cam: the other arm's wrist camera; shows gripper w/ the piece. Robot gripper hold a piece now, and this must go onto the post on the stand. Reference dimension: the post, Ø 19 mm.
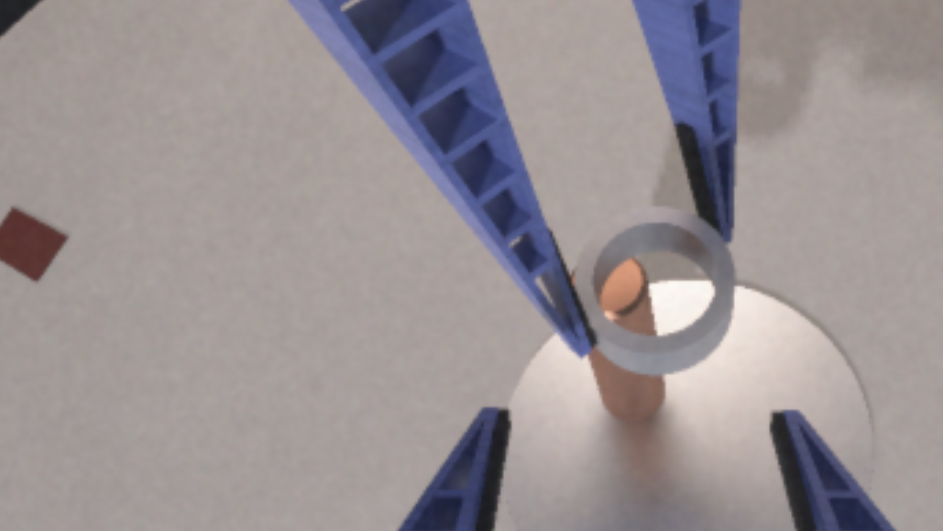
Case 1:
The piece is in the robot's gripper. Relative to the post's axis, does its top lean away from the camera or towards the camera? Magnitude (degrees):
7° towards

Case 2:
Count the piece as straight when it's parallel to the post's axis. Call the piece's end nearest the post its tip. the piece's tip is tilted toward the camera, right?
no

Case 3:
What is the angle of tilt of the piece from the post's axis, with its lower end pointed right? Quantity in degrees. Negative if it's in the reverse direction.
0

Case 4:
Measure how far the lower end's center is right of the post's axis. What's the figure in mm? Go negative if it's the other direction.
10.3

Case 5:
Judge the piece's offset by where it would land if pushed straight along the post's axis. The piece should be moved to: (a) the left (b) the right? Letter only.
a

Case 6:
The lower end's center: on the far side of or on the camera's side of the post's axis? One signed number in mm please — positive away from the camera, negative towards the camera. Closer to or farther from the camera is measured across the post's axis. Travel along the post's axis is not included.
-12.6
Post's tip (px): (607, 282)
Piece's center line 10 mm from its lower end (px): (655, 285)
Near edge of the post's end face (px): (612, 312)
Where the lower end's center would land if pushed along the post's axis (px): (660, 319)
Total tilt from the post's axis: 7°
